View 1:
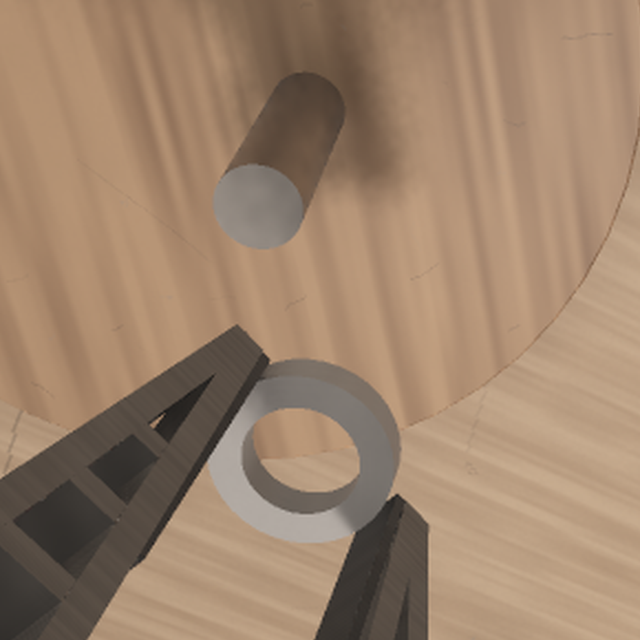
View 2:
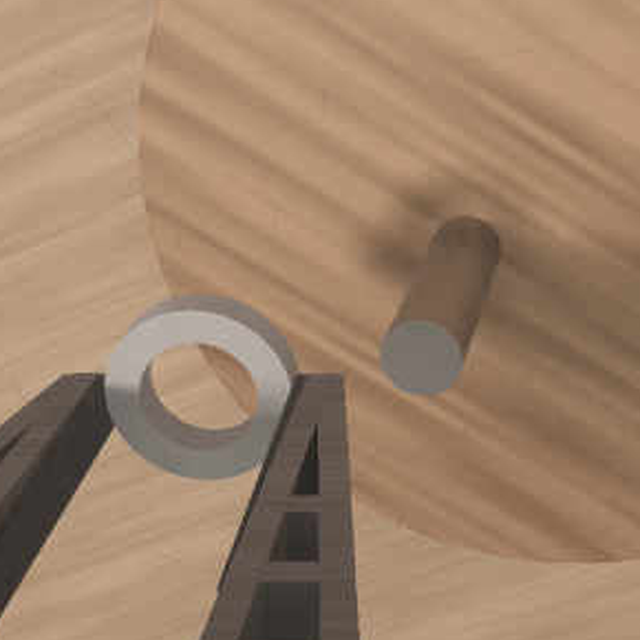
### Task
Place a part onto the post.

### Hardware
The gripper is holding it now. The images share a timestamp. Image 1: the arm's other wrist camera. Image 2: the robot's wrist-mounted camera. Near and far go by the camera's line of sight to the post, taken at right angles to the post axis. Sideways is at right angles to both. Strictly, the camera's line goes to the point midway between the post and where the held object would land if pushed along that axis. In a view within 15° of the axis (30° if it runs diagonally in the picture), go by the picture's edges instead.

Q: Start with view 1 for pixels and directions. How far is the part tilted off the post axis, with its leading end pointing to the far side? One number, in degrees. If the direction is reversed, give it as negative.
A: 2
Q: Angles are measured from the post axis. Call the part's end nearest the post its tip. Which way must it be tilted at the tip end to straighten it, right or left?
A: left
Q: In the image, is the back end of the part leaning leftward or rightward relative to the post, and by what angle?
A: Leftward, 5°
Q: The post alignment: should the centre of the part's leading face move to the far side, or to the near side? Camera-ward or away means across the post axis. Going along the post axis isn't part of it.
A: Near side
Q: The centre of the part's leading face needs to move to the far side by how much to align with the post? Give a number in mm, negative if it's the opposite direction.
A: -14.1
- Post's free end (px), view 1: (258, 207)
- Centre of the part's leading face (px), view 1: (310, 441)
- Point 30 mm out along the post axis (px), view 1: (202, 319)
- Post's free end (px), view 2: (421, 358)
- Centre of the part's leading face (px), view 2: (209, 377)
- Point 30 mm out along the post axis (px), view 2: (370, 481)
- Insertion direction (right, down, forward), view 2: [0.09, -0.43, 0.90]
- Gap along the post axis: 20.5 mm
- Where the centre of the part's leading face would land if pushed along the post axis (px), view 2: (261, 304)
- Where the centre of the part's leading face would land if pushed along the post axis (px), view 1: (335, 356)
